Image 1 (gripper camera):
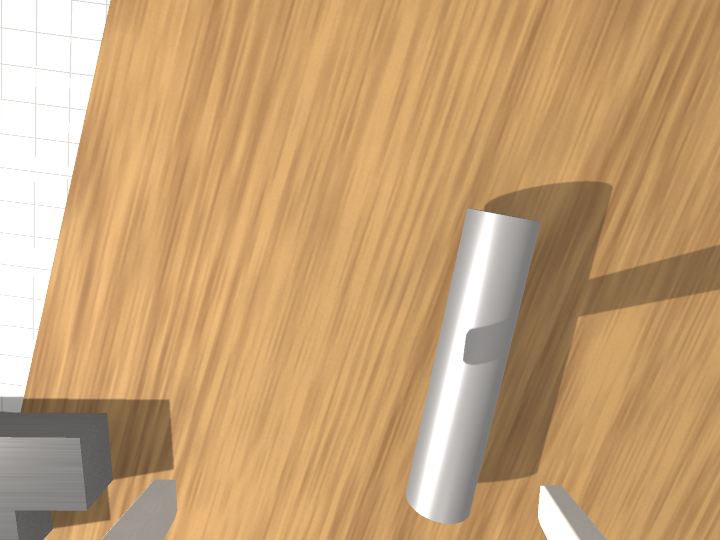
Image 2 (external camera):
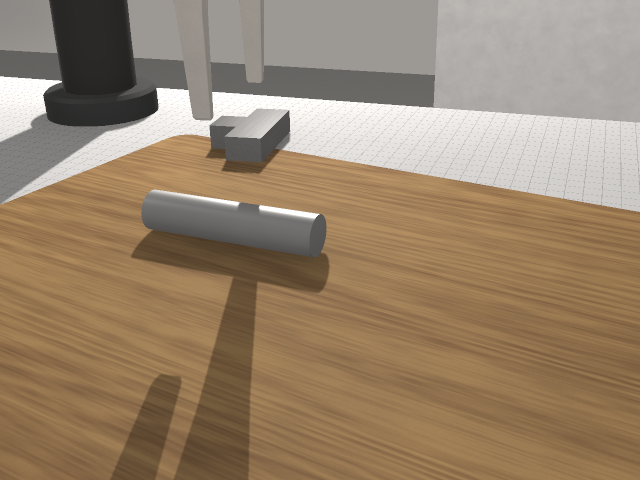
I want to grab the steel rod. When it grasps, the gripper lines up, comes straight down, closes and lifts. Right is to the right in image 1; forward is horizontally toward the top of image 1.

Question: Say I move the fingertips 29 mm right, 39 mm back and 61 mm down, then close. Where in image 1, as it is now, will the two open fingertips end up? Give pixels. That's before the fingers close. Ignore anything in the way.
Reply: [335, 485] and [552, 489]

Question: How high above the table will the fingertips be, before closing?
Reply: 4 mm

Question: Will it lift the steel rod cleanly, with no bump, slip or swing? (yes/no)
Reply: yes
